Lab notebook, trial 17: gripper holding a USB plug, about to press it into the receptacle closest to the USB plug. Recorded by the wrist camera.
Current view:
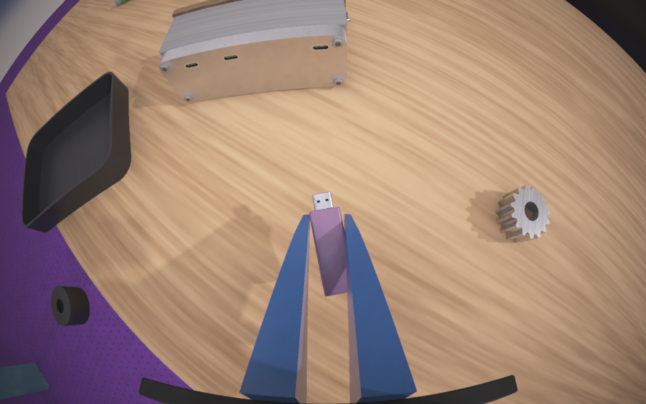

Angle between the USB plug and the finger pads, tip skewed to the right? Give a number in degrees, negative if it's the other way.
-10
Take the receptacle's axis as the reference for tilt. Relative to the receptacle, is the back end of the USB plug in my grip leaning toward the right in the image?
Yes
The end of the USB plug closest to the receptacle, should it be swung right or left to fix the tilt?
It should be swung right.
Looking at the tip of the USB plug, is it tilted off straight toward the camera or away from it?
Toward
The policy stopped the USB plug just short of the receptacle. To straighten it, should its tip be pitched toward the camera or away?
Its tip should be pitched away from the camera.
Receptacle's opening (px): (320, 47)
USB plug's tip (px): (321, 193)
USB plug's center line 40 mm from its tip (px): (338, 284)
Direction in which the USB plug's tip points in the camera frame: [-0.18, -0.98, 0.07]
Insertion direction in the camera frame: [-0.02, -0.96, 0.26]
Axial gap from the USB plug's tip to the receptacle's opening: 87 mm
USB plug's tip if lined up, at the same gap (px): (324, 193)
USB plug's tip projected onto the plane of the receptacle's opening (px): (318, 47)
